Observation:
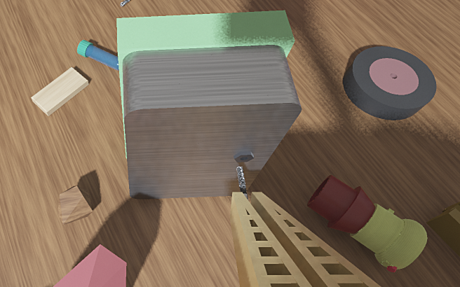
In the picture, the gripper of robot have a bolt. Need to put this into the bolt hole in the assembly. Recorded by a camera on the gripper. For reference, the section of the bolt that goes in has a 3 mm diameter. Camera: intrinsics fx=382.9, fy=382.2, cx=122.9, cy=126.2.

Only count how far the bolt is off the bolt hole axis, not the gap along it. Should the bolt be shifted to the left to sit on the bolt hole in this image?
No
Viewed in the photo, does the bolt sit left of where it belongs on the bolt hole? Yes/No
Yes
